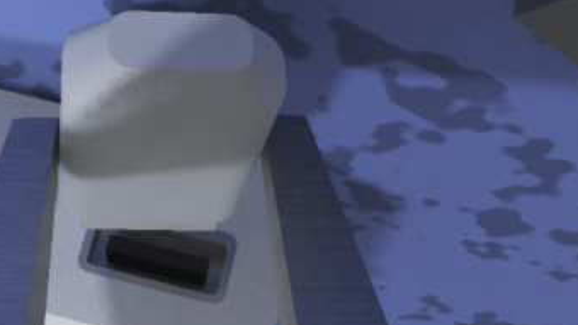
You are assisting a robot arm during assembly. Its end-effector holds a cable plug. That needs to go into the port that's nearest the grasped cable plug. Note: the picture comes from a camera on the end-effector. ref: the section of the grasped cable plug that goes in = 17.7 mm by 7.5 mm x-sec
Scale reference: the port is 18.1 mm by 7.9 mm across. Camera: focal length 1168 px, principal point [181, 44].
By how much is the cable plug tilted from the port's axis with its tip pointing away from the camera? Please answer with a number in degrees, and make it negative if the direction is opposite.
1
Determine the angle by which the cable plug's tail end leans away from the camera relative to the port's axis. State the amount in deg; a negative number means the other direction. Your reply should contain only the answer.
-1
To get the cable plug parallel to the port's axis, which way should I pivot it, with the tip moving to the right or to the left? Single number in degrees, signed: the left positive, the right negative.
-4
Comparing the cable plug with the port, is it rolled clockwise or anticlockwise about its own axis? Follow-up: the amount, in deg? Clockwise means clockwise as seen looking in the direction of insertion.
15 deg anticlockwise
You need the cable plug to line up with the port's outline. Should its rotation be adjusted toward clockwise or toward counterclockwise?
It should be adjusted toward clockwise.
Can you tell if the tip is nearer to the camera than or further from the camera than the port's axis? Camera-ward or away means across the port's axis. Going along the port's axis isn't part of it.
Further
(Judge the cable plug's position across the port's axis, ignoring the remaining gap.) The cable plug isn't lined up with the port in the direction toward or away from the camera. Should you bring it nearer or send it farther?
Nearer
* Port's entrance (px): [157, 252]
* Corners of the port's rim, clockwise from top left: [101, 209], [229, 241], [216, 296], [85, 263]
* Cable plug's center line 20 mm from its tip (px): [159, 139]
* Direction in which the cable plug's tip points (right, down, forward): [-0.10, 0.47, 0.88]
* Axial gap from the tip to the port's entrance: 11.3 mm
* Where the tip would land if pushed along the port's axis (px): [145, 233]
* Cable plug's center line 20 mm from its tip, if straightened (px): [148, 136]
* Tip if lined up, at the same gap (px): [159, 222]
